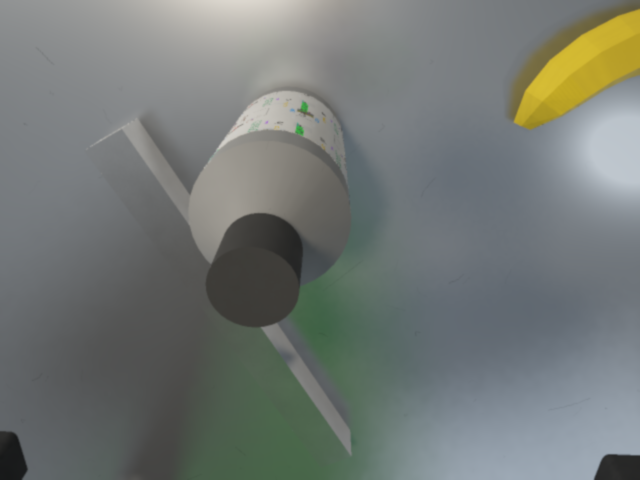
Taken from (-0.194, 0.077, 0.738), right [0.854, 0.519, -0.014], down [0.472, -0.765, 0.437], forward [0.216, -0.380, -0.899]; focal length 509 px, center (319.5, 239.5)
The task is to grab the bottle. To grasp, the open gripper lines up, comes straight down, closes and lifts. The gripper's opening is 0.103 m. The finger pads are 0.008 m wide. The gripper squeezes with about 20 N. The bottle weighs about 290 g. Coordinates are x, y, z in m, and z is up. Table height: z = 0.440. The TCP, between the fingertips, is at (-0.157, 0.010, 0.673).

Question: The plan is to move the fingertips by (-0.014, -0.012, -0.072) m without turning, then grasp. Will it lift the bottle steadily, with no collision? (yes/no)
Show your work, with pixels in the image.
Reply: Open fingertips: (92, 269) and (424, 282)
Their height above the table: 0.161 m
Way in: clear.
The fingers overlap it by 0.007 m from their tips.
Width at the pads: 0.027 m
Once gripped, the pads press on it head-on.
Weight: about 290 g
Center of mass: (280, 179), 0.001 m horizontally from the middle of where it's gripped
The pads can hold that.
Answer: yes
